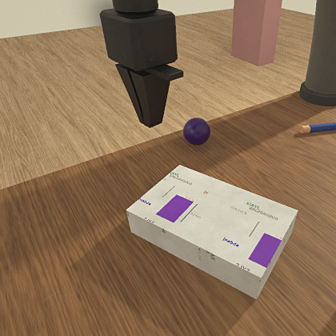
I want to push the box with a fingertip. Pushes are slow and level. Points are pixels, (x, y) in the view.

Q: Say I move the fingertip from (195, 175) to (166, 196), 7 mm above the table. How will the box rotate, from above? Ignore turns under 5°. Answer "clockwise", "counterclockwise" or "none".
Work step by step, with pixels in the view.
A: In the view, it goes mostly left.
The center of mass is at (212, 221). Projected to the push's height, it's at (211, 227).
The push's line passes above the center of mass.
Pushing left, above the center of mass, turns it counterclockwise.
Answer: counterclockwise
